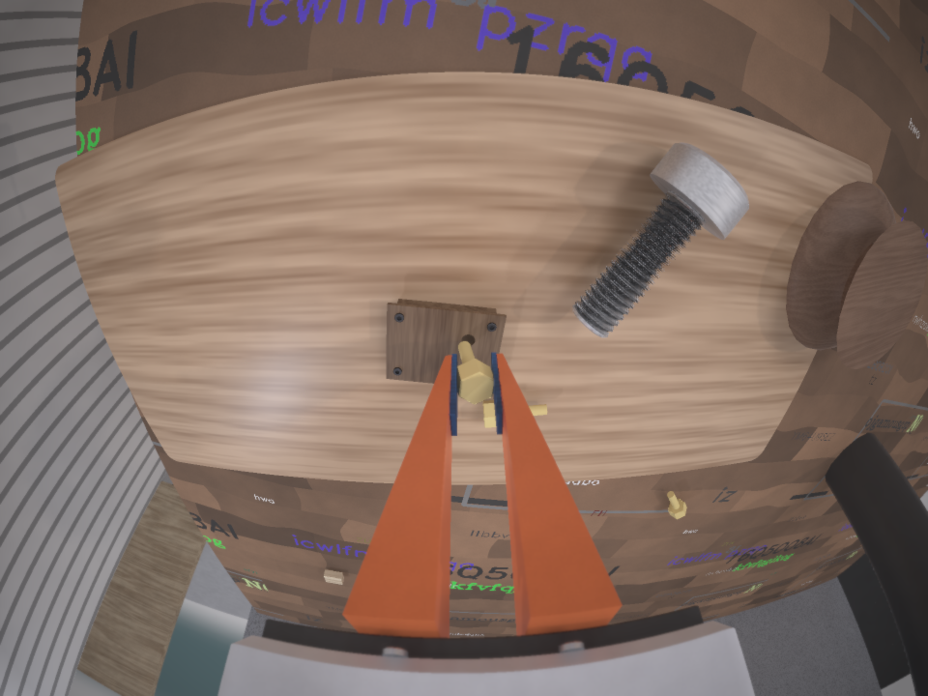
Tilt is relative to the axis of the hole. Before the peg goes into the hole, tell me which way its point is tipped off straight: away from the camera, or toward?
Away

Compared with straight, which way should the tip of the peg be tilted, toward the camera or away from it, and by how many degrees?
Toward the camera, 5°

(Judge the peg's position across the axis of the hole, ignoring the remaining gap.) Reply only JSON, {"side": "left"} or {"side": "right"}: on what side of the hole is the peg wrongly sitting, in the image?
{"side": "left"}

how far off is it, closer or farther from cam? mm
farther, 1.9 mm

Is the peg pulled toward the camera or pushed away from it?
pushed

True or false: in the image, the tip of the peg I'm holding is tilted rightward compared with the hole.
False

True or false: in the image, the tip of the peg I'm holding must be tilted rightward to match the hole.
True
